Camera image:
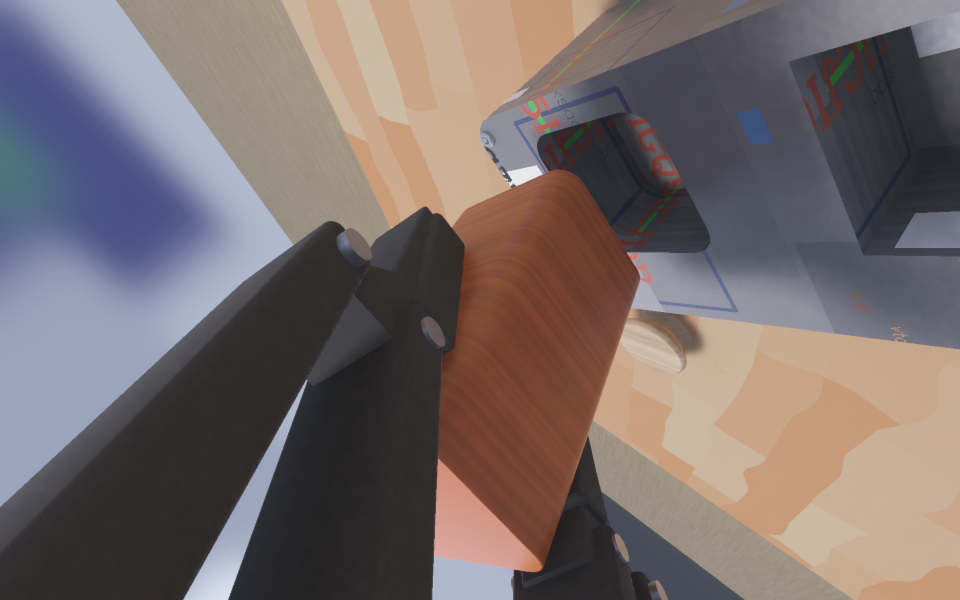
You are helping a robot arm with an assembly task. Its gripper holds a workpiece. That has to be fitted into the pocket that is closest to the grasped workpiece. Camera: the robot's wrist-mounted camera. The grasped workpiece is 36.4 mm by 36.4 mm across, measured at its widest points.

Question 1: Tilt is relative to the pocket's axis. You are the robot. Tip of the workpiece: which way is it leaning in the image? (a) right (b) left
b

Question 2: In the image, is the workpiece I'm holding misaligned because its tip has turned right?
No

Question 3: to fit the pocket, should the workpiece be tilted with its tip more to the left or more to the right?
right

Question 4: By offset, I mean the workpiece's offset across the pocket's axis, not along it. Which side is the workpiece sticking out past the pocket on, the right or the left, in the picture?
left

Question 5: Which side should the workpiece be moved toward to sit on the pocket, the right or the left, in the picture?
right

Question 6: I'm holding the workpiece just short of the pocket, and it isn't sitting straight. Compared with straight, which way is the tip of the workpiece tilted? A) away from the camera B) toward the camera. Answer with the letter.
A

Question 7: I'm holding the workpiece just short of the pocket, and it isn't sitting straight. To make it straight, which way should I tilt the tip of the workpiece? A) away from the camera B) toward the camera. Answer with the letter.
B

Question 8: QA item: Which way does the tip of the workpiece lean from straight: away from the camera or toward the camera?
The tip leans 21° away from the camera.

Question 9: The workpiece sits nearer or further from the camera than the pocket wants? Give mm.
Further, 6.8 mm.

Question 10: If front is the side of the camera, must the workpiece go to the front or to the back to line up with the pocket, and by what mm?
To the front, 6.8 mm.
